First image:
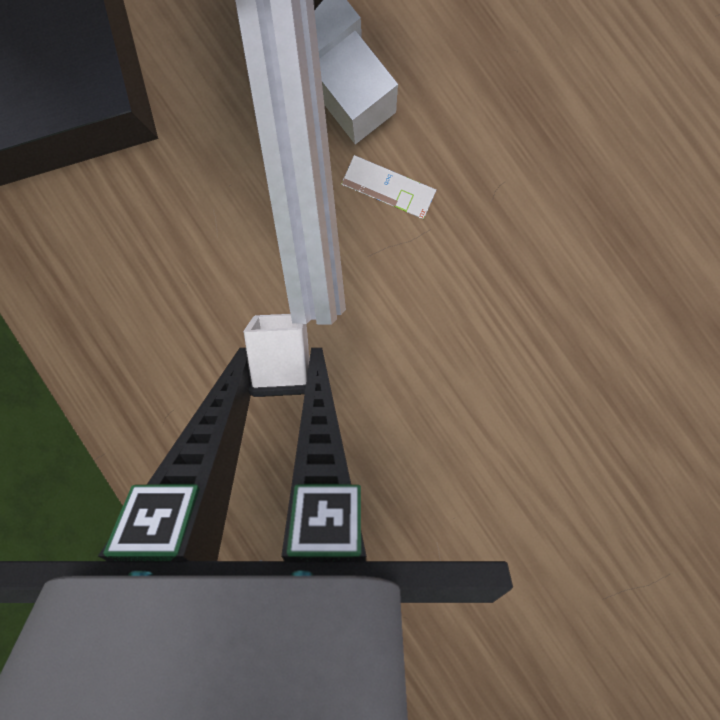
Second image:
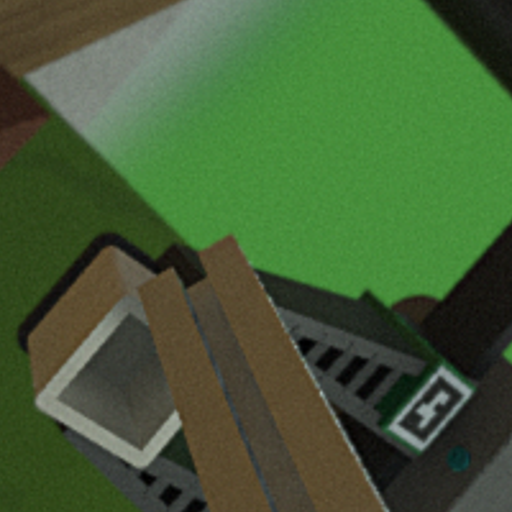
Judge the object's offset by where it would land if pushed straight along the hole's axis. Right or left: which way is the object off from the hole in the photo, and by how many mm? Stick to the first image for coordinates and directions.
Right, 15.7 mm
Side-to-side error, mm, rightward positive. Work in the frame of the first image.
15.7 mm
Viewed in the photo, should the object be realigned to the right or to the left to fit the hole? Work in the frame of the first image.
Left
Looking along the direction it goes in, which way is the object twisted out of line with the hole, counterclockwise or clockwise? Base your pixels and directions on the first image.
It's twisted 21° clockwise out of line.
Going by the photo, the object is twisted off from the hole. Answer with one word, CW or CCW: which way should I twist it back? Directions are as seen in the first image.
CCW
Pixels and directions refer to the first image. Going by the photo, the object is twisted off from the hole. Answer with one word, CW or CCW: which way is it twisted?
CW
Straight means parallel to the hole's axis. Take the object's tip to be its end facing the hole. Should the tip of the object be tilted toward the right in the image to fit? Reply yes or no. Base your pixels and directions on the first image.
no
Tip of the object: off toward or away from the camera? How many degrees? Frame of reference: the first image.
Away, 3°
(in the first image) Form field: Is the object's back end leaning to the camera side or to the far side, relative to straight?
The back end leans 3° to the camera side.
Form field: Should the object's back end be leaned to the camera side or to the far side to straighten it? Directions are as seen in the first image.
The back end should be leaned 3° to the far side.
